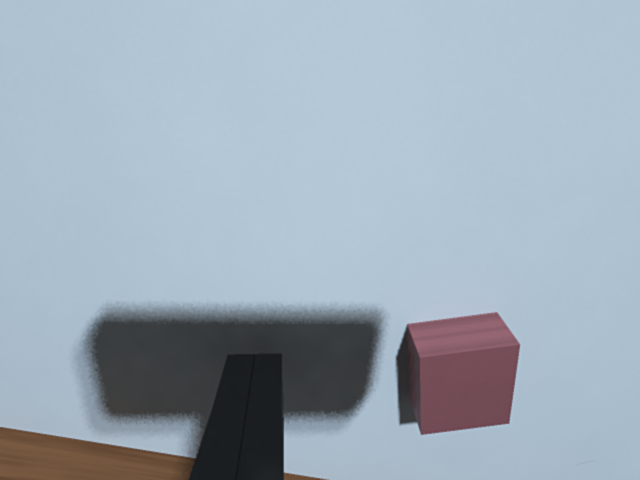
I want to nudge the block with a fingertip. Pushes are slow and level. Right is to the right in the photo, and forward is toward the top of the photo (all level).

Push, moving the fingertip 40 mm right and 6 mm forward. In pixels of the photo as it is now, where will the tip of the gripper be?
(428, 353)

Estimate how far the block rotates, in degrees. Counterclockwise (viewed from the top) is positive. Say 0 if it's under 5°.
-13

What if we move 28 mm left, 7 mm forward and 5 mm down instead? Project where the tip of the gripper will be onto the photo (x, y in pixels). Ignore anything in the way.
(139, 343)
